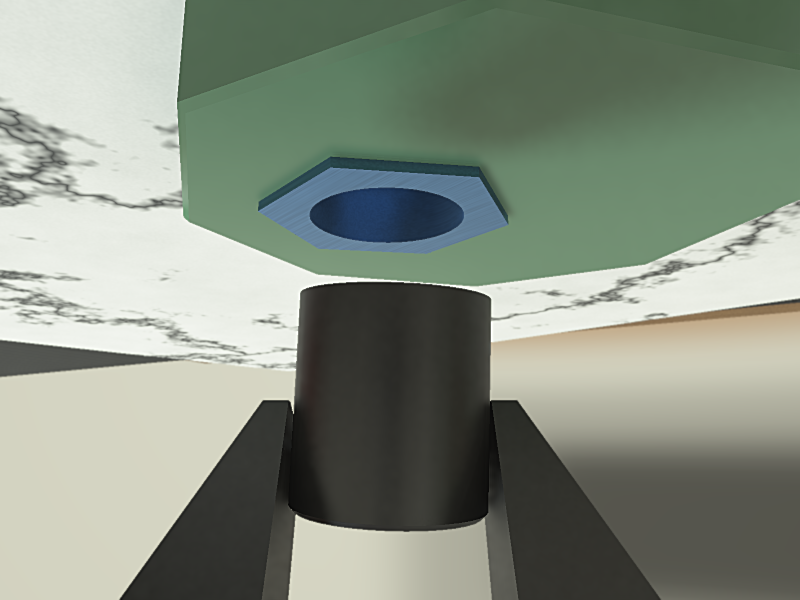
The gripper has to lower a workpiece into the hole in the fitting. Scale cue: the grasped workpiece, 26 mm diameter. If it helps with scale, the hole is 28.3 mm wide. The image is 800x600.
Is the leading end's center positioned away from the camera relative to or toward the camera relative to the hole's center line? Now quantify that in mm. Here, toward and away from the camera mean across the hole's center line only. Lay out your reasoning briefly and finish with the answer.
Leading end at (395, 298), hole at (386, 218)
Gap along the axis ≈ 21.3 mm
Pushed straight in, it lands at (395, 155)
Its miss has a component of 61.8 px toward the camera
Scale that way ≈ 2.41 px/mm
Offset = 61.8 / 2.41 = 25.6 mm
Answer: toward, 25.6 mm
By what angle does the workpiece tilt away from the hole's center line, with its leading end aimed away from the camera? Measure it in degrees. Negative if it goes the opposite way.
-5
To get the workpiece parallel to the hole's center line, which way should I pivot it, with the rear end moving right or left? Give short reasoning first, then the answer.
Leading end at (395, 298)
20 mm back along its center line: (390, 446)
If it were straight, that would be at (395, 447)
The difference has a component of 5.6 px left
At about 7.6 px/mm, that's 5.6 / 7.6 = 0.7 mm
Its rear end leans asin(0.7 / 20) = 2° that way, so its leading end points right
Answer: right
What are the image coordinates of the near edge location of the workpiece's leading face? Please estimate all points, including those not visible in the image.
(396, 281)
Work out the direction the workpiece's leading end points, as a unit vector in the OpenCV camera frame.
[0.04, -0.99, 0.14]
